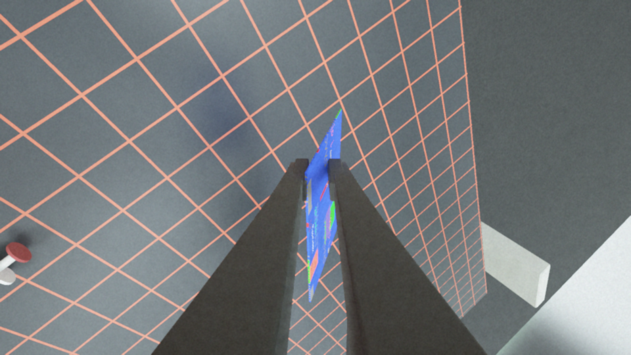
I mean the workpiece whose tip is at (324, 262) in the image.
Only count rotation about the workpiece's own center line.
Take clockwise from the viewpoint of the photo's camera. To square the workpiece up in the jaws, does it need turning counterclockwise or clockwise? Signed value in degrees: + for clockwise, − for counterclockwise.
-17.1
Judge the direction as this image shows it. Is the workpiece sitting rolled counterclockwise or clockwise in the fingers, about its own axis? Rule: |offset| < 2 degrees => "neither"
Clockwise
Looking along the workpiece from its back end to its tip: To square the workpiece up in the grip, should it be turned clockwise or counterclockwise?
Counterclockwise
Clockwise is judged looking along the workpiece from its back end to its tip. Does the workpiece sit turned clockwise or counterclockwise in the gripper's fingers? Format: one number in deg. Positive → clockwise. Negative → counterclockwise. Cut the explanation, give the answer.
17.1
